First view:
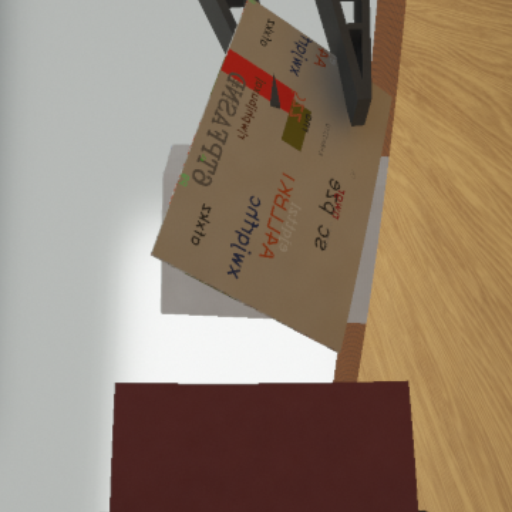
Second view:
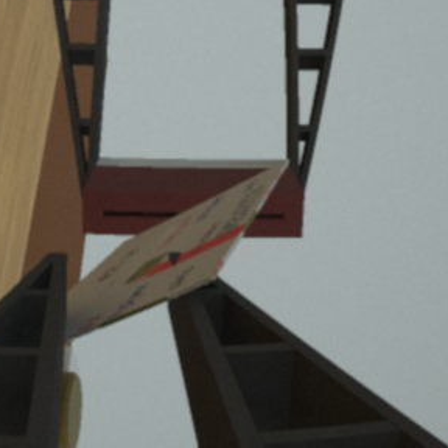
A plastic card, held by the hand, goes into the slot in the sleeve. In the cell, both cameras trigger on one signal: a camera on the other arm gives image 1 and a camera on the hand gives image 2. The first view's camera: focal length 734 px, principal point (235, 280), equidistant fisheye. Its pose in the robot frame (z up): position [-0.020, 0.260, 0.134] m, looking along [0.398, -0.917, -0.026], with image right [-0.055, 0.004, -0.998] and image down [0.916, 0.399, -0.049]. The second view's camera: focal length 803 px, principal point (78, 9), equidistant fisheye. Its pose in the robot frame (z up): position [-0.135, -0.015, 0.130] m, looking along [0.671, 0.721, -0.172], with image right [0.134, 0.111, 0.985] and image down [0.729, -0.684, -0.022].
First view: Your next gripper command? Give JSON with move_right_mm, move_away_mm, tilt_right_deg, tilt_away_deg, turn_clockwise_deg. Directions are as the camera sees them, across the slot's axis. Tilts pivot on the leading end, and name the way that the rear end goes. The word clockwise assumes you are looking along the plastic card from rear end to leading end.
{"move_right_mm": 2.1, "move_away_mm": 8.7, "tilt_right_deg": -15, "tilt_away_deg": -2, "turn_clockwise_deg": 31}
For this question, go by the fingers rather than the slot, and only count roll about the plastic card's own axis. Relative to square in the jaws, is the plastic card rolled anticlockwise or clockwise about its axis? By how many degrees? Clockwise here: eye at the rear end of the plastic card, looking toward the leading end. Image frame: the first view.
32° anticlockwise
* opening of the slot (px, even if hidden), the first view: (261, 391)
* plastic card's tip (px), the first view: (250, 307)
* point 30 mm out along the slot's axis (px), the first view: (259, 274)
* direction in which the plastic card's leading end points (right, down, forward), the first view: [-0.26, 0.86, -0.44]
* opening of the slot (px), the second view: (193, 215)
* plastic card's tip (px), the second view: (203, 203)
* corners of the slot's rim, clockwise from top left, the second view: (105, 211), (281, 213), (280, 218), (105, 215)
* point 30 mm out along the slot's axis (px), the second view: (193, 247)
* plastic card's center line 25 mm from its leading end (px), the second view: (178, 231)
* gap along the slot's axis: 18 mm
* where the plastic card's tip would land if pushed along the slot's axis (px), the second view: (202, 188)
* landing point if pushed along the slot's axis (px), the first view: (252, 380)
